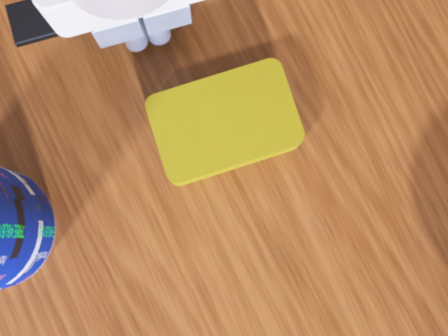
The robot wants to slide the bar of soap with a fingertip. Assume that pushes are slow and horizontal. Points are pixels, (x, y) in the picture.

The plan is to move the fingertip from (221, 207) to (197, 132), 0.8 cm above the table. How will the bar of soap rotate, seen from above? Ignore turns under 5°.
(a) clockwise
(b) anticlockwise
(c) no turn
a
